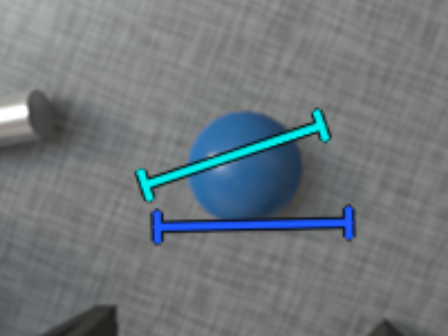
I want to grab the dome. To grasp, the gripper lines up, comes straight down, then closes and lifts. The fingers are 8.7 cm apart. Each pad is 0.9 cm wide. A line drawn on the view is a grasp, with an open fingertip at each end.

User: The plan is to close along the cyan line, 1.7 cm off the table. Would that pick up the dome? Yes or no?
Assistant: No
